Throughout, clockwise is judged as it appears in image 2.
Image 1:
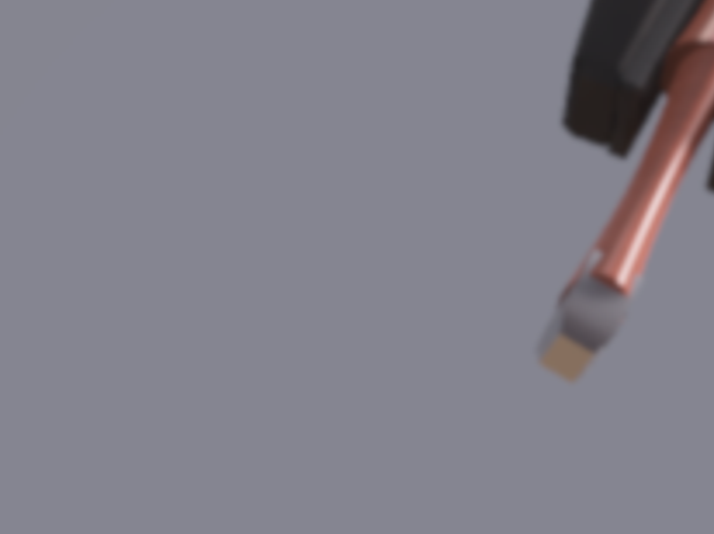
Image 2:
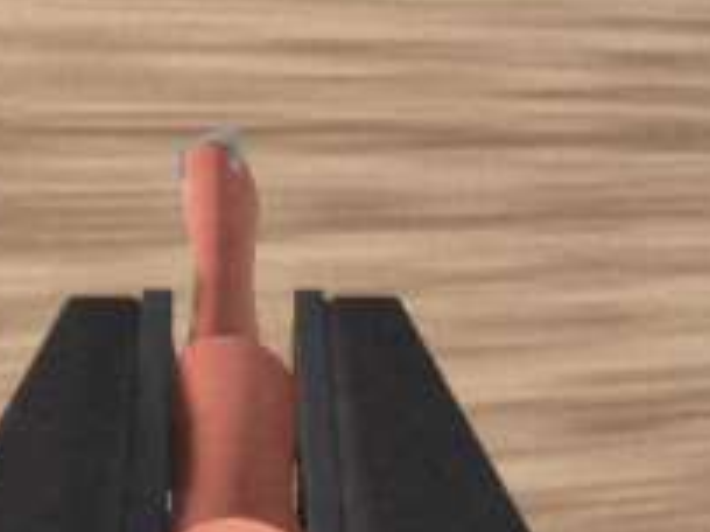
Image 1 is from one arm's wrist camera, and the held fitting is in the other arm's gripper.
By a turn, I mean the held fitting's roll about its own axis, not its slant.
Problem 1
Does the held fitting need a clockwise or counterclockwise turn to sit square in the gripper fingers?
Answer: clockwise
